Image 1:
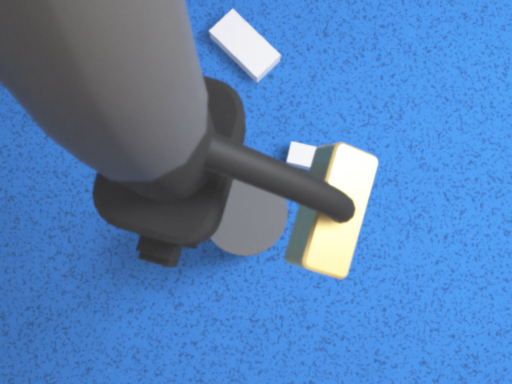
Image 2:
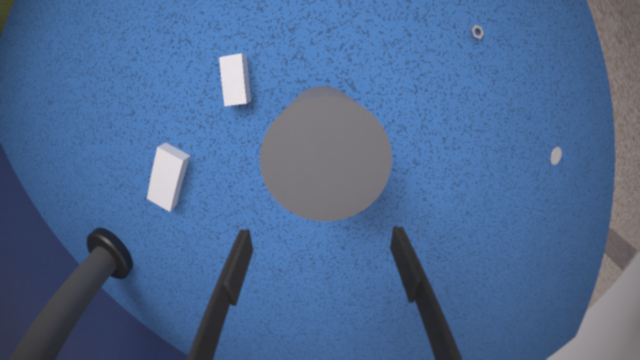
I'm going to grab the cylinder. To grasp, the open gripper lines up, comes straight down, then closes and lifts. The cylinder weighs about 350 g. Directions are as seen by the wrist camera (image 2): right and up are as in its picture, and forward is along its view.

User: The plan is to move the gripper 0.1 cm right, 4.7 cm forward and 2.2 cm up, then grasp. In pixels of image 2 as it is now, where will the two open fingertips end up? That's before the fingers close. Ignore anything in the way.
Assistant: (270, 191) and (373, 189)

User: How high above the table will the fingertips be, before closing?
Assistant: 8.4 cm

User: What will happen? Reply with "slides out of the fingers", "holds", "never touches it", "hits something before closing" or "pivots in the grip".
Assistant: slides out of the fingers
